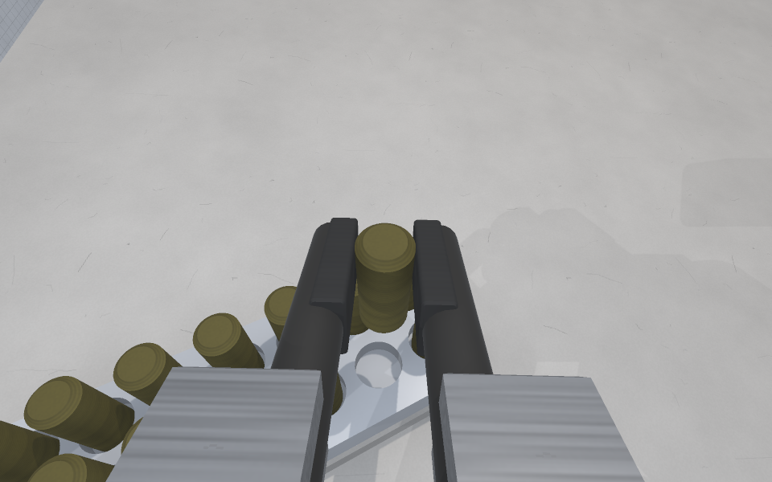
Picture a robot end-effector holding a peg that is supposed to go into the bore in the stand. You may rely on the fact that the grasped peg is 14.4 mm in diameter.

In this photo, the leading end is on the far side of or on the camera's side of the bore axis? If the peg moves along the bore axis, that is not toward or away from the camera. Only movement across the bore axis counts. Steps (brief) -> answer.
Leading end at (383, 313), bore at (378, 364)
Gap along the axis ≈ 33.5 mm
Pushed straight in, it lands at (382, 355)
Its miss has a component of 9.1 px away from the camera
Scale that way ≈ 2.66 px/mm
Offset = 9.1 / 2.66 = 3.4 mm
=> far side
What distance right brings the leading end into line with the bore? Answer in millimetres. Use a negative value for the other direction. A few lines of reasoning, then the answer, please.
Leading end at (383, 313), bore at (378, 364)
Gap along the axis ≈ 33.5 mm
Pushed straight in, it lands at (382, 355)
Its miss has a component of 3.7 px right
Scale that way ≈ 2.72 px/mm
Offset = 3.7 / 2.72 = 1.4 mm
=> -1.4
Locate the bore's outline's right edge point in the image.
(402, 364)
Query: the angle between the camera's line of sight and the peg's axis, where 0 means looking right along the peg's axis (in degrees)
27°
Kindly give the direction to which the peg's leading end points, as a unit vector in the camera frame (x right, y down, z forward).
[-0.02, 0.60, 0.80]
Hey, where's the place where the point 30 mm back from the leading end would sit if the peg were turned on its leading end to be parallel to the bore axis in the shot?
(384, 257)
